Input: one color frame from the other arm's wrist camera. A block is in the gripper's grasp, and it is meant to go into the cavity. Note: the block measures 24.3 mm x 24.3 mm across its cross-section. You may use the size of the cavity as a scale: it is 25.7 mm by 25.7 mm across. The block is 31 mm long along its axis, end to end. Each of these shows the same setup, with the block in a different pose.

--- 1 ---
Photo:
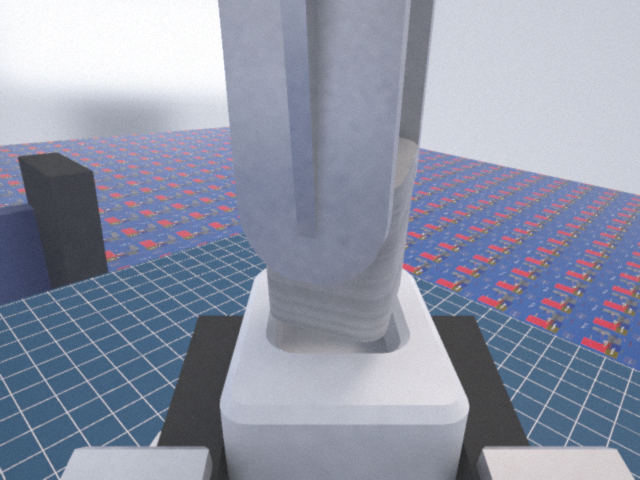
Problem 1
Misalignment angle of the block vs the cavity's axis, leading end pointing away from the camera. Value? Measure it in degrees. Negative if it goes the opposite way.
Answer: 10
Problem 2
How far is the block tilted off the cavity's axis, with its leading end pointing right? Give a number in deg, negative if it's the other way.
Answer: 0
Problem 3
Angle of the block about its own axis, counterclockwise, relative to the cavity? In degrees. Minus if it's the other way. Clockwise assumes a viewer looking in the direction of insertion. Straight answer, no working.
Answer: -19
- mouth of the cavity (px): (336,311)
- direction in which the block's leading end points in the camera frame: [0.01, 0.84, 0.55]

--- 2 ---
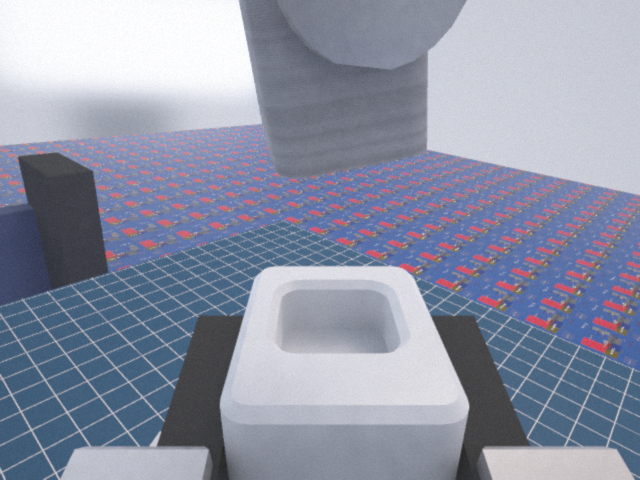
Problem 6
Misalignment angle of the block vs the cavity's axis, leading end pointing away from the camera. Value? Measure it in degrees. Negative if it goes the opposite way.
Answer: 8
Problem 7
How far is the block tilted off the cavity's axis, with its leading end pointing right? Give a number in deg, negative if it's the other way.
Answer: 7
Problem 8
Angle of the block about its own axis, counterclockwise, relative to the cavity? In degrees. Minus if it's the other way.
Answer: 11
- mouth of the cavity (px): (336,311)
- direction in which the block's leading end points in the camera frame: [0.13, 0.85, 0.51]
